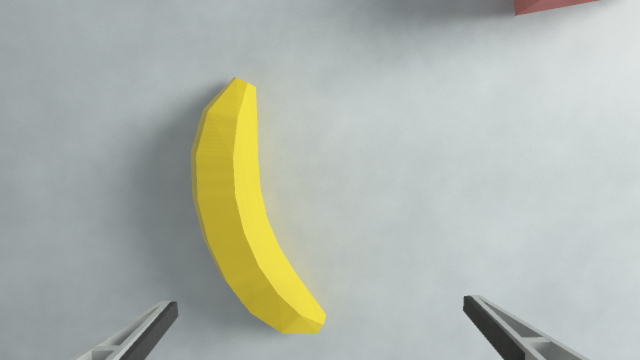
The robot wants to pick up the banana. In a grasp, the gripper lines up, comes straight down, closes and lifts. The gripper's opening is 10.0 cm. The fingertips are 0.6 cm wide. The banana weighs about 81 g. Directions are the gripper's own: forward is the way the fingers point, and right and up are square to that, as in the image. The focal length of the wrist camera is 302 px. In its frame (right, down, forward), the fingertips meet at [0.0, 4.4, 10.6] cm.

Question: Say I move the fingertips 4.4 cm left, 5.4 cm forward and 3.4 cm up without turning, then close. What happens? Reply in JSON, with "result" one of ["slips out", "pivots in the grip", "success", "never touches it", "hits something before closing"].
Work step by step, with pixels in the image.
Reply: Open fingertips: [134, 188] and [330, 184]
Their height above the table: 1.2 cm
Way in: clear.
The fingers overlap it by 1.8 cm from their tips.
Width at the pads: 3.4 cm
Once gripped, the pads press on it head-on.
Weight: about 81 g
Center of mass: [246, 224], 1.9 cm horizontally from the middle of where it's gripped
The pads can hold that.
Answer: {"result": "success"}

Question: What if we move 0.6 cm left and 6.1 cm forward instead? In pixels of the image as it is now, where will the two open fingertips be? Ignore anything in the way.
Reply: [218, 245] and [399, 242]

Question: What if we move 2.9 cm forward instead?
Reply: [207, 271] and [432, 267]
